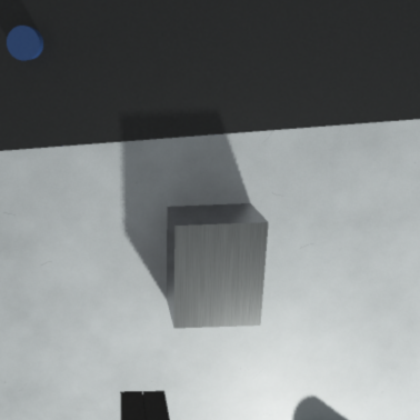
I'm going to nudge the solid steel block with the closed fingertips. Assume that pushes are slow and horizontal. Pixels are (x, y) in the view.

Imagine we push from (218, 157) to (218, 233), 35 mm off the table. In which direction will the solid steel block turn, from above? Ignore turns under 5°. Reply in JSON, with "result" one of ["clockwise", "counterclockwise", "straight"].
{"result": "straight"}
